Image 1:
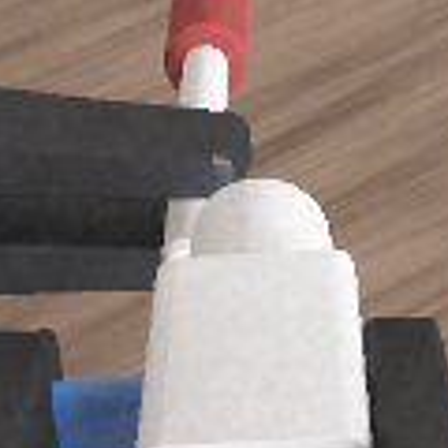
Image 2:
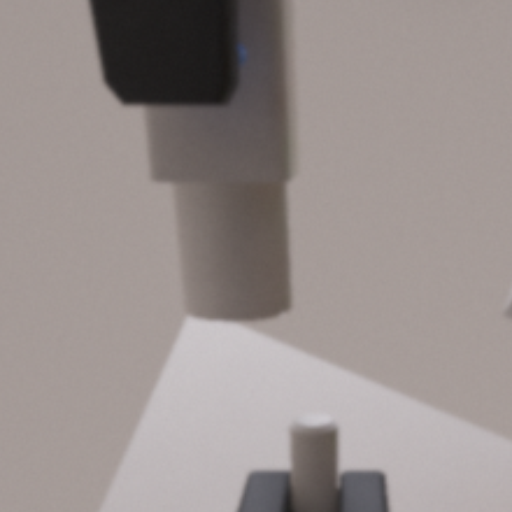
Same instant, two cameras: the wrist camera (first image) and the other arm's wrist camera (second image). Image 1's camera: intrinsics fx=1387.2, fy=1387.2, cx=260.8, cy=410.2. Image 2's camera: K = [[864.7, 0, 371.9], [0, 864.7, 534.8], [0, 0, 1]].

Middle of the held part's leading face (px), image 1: [260, 238]
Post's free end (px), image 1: [189, 265]
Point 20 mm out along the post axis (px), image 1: [180, 374]
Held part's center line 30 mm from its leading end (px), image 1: [259, 430]
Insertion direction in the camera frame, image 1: [0.00, -0.61, 0.79]
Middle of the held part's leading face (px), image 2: [238, 310]
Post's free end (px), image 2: [313, 419]
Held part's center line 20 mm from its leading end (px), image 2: [226, 133]
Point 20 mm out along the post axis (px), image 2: [307, 247]
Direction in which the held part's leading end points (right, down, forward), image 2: [0.00, 0.90, 0.44]
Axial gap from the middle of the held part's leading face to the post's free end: 11.4 mm
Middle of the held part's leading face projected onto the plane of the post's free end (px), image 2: [244, 398]
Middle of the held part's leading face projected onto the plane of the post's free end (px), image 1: [260, 182]
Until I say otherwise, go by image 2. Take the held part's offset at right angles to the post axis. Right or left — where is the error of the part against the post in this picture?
Left
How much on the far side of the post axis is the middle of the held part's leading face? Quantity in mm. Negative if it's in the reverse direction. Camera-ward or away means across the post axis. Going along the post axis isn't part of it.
9.5
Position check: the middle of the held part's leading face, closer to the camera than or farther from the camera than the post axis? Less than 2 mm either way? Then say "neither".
Farther
